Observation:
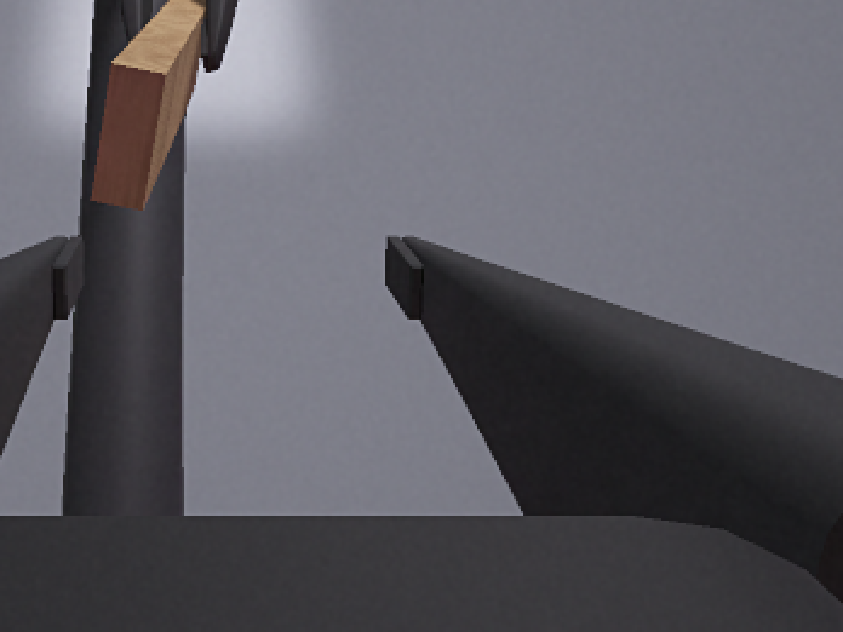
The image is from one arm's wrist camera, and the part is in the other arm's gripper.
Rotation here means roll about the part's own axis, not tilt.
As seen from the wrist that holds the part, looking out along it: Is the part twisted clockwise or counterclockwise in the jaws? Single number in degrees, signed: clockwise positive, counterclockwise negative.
-19
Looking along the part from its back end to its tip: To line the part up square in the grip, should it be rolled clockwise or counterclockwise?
Clockwise
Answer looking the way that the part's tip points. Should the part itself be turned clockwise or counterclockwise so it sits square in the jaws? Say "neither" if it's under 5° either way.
Clockwise
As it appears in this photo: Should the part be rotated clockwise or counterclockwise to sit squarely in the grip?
Counterclockwise
